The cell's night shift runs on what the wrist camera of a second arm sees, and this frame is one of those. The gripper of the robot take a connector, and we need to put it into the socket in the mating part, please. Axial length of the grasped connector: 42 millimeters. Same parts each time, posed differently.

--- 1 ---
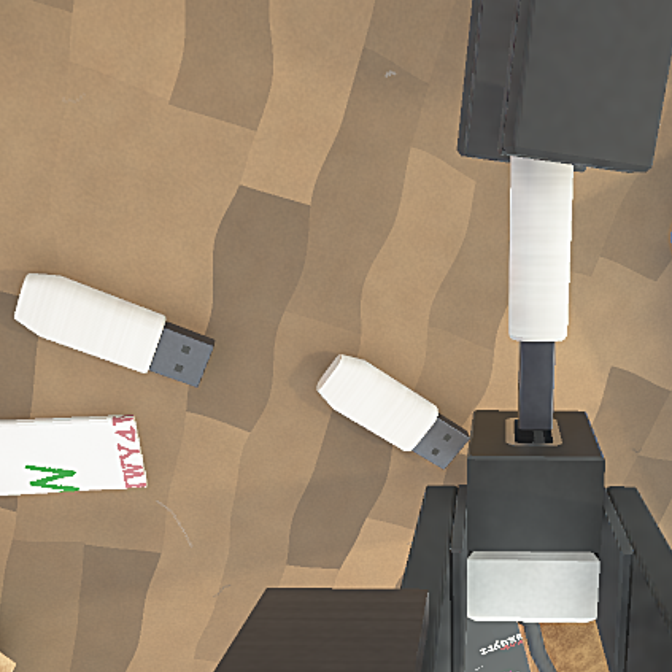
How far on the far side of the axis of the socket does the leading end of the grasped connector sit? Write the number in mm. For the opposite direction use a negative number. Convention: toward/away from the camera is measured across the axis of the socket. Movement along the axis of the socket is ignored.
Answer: 0.1
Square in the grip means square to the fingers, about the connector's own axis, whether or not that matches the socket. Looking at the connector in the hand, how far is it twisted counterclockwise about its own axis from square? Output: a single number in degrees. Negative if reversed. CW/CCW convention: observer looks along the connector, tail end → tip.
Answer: -17
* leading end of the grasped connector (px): [534, 419]
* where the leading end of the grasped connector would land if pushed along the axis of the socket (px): [533, 431]

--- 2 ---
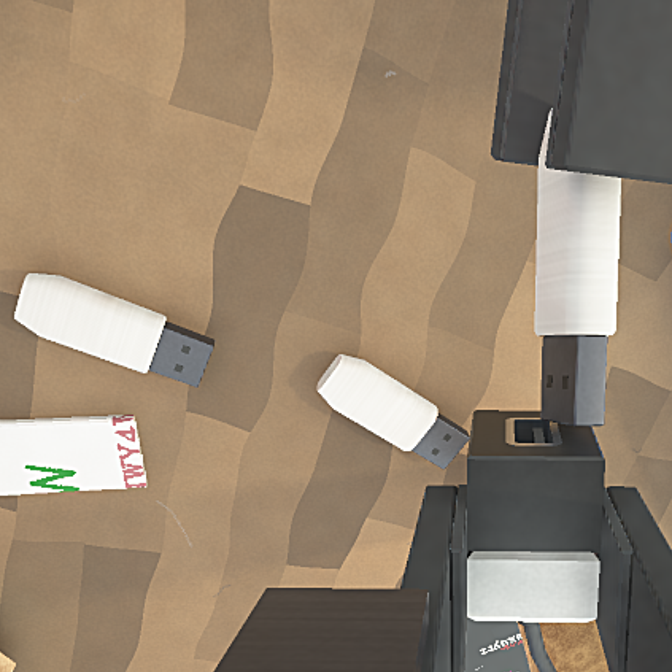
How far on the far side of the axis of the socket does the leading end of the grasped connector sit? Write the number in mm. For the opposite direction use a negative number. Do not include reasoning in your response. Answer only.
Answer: -0.2
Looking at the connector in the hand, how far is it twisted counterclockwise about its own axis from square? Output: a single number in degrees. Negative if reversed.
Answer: 0
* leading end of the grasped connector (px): [571, 422]
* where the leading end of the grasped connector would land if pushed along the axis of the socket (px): [570, 432]

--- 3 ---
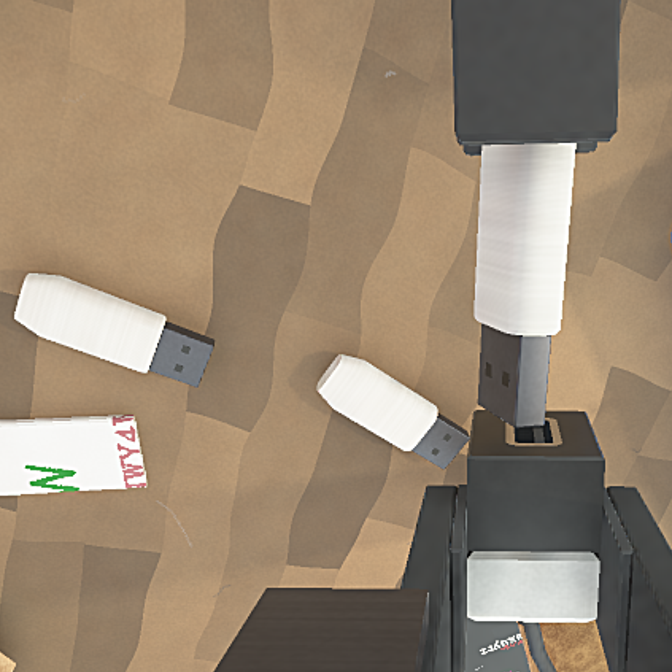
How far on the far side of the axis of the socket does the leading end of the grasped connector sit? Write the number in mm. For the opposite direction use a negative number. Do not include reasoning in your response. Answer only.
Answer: -4.0
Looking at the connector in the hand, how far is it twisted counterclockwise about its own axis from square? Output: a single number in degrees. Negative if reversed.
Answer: 25
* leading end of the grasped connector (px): [509, 415]
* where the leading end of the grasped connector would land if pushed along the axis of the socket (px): [509, 438]

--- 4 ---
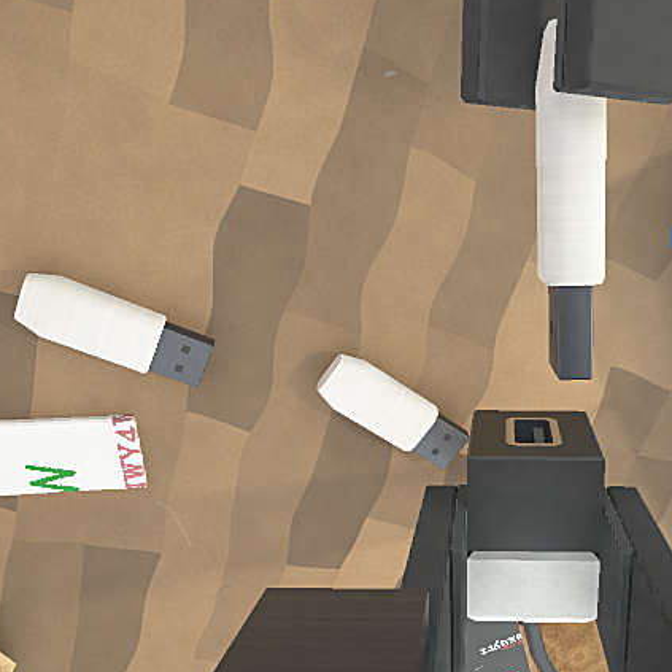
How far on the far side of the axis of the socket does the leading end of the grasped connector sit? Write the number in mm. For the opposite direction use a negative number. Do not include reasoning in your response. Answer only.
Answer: -0.7
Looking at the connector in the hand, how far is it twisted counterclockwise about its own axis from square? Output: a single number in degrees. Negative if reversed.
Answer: -32
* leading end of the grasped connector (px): [569, 371]
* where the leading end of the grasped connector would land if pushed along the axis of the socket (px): [567, 433]

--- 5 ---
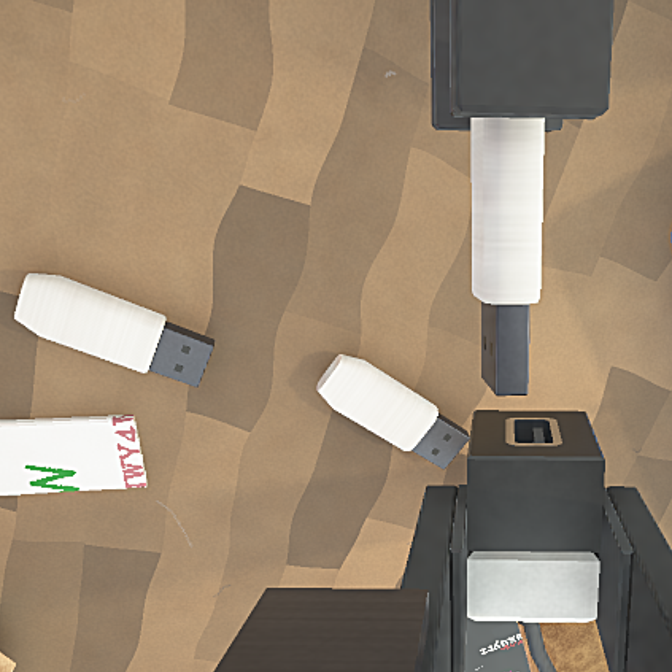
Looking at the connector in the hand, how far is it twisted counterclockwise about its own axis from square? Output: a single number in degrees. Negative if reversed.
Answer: 0
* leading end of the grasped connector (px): [503, 386]
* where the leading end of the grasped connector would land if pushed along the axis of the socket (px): [503, 430]

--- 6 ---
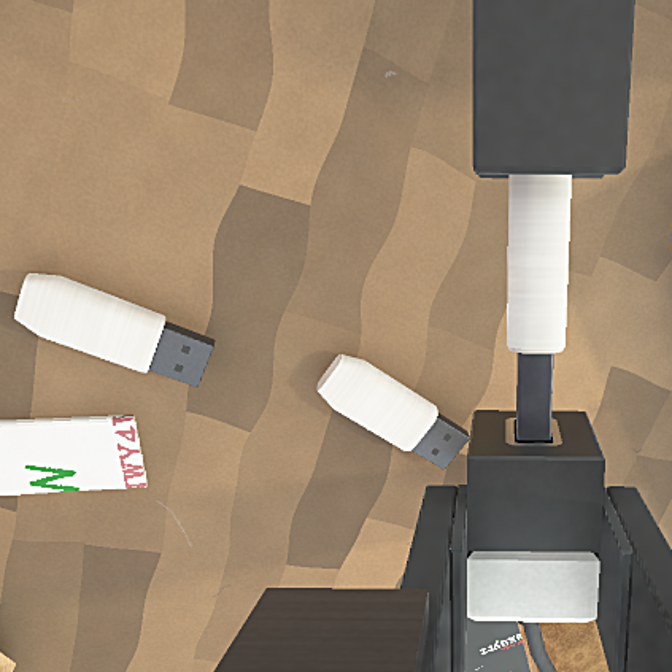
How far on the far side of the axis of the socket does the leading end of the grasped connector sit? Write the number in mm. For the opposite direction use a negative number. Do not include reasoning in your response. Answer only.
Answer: 0.0
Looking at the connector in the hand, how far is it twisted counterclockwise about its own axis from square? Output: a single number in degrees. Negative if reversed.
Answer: 0
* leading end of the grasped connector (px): [532, 430]
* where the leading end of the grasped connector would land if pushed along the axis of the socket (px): [532, 431]
